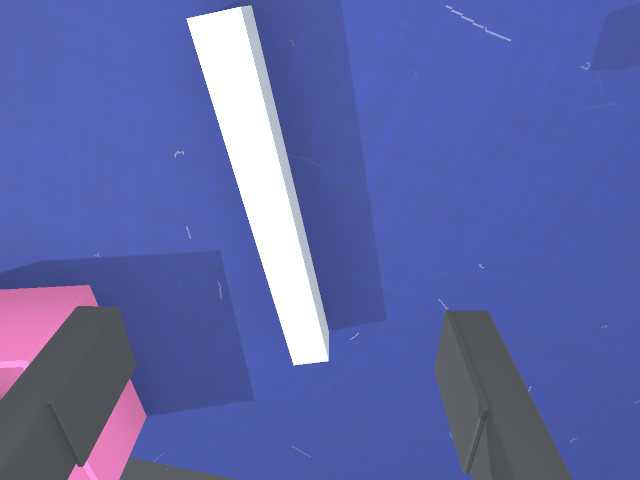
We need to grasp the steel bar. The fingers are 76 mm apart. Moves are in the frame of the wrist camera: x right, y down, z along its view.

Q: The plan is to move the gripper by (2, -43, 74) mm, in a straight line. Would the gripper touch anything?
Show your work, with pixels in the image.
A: Path of the gripper's tip: (282, 338) to (302, 194)
Height above the table: 113 mm to 27 mm
Nothing is in the way.
Answer: No
